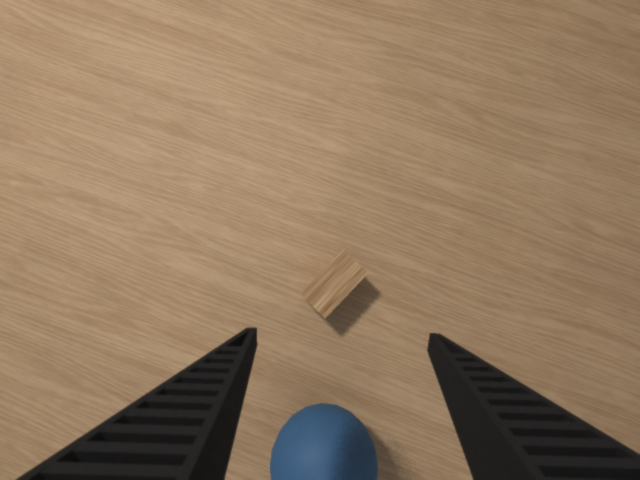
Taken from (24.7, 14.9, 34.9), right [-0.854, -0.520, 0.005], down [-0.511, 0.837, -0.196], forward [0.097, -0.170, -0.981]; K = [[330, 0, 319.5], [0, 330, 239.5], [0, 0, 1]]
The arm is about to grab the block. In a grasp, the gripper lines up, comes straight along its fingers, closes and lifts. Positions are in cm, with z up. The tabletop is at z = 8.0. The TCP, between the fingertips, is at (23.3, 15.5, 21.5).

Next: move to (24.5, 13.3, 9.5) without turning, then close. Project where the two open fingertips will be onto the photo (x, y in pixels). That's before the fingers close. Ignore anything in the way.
(288, 286) and (375, 289)

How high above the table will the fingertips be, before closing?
1.5 cm

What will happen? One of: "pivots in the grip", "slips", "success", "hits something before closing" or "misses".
success
